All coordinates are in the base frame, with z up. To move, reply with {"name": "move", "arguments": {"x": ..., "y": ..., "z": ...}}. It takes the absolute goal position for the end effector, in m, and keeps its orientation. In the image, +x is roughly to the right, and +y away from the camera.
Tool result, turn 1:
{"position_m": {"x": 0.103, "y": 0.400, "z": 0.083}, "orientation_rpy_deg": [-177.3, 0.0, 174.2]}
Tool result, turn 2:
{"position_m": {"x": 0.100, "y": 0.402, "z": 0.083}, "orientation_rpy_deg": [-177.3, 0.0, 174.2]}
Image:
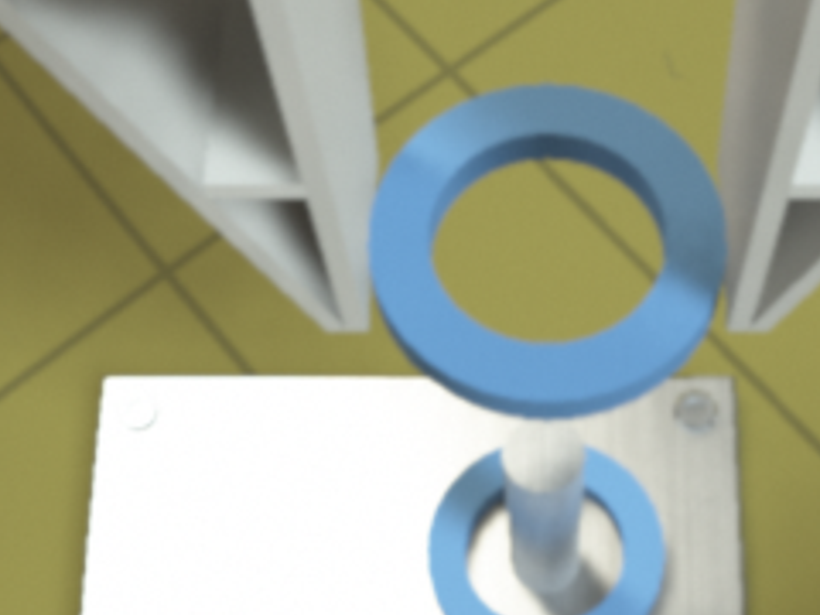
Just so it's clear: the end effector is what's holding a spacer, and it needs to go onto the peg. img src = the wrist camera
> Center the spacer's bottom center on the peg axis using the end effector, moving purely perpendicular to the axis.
{"name": "move", "arguments": {"x": 0.100, "y": 0.401, "z": 0.083}}

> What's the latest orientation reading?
[-177.3, 0.0, 174.2]

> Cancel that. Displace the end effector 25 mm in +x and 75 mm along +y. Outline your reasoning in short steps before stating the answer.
Now at {"x": 0.100, "y": 0.402, "z": 0.083}
Move by {"x": 0.025, "y": 0.075, "z": 0.000}
x: 0.100 + 0.025 = 0.125
y: 0.402 + 0.075 = 0.477
z: 0.083 + 0.000 = 0.083
Final answer: {"name": "move", "arguments": {"x": 0.125, "y": 0.477, "z": 0.083}}

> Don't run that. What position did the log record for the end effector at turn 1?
{"x": 0.103, "y": 0.400, "z": 0.083}
